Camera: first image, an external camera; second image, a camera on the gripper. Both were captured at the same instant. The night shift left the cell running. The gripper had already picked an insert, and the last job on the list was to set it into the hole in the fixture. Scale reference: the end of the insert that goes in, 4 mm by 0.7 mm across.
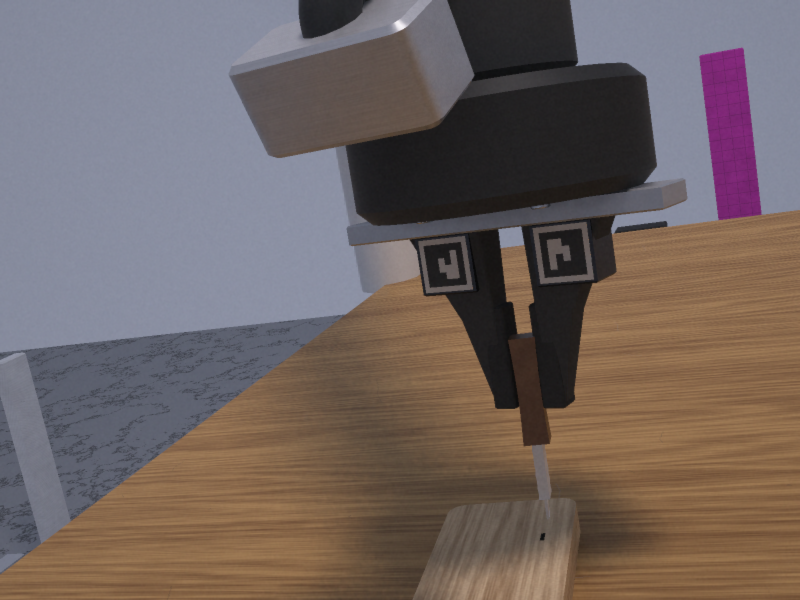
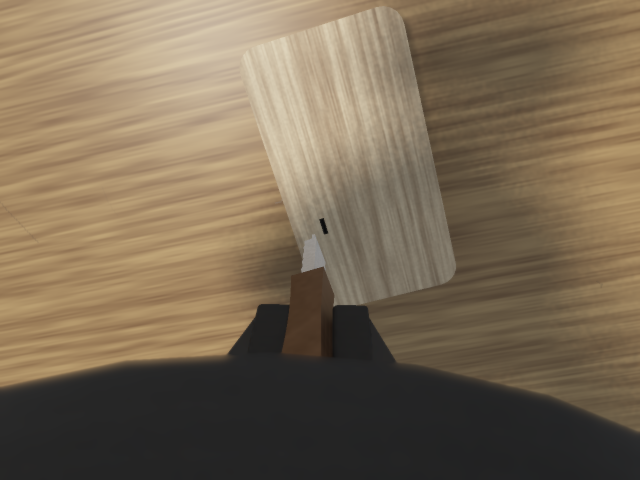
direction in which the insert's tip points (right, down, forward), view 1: [0.16, 0.98, 0.13]
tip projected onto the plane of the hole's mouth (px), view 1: (551, 534)
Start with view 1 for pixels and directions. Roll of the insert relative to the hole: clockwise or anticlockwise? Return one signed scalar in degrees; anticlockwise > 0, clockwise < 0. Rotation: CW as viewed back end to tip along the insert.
+2
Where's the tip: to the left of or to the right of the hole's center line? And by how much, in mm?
right, 2.6 mm
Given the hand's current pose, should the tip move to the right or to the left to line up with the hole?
left
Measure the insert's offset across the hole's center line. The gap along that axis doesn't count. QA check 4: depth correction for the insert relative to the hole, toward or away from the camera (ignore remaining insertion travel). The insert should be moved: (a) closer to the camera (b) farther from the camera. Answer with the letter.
a
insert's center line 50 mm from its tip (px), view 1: (523, 345)
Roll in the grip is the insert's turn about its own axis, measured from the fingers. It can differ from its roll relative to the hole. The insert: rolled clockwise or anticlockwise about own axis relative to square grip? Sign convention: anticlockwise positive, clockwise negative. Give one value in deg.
+19
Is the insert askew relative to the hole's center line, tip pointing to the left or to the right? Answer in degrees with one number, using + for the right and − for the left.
-1
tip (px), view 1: (548, 516)
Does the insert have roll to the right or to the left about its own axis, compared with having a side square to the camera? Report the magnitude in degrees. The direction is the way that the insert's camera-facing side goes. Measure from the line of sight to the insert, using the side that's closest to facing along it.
Can't tell exactly from this view: probably between 21° left and 12° right. I'd look again from closer, or from another side.
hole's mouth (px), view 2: (323, 226)
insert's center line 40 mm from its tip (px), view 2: (309, 335)
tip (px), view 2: (315, 240)
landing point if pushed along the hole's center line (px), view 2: (316, 233)
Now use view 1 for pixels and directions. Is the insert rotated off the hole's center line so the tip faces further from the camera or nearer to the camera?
nearer
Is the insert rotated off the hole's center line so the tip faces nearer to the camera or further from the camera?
nearer
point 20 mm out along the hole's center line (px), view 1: (531, 471)
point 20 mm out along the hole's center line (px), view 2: (321, 255)
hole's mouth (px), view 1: (542, 536)
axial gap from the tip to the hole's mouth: 5.3 mm
